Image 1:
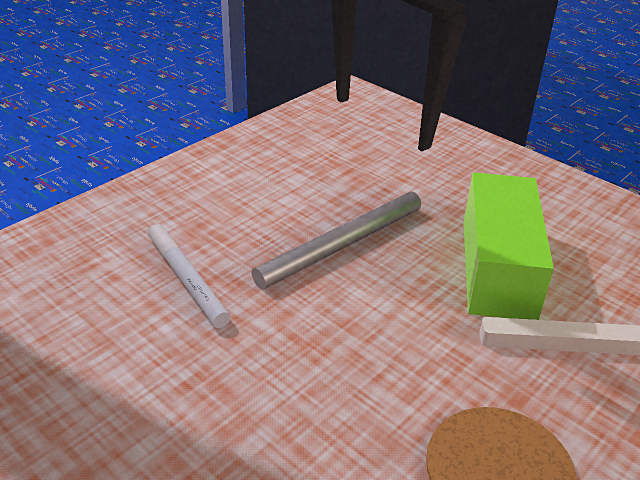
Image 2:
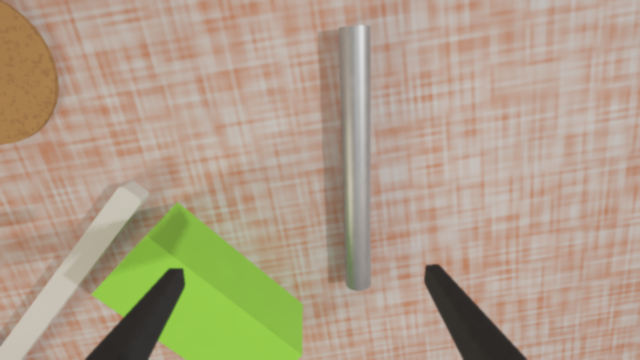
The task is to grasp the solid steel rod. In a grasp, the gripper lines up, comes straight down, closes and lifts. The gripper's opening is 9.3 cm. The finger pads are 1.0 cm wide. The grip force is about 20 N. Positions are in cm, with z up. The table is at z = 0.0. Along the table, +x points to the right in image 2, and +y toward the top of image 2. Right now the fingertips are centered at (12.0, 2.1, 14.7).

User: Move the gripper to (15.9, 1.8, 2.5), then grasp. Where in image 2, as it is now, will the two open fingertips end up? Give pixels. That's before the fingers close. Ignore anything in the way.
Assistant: (294, 182) and (425, 182)

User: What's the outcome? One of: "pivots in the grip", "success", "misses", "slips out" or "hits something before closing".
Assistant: misses
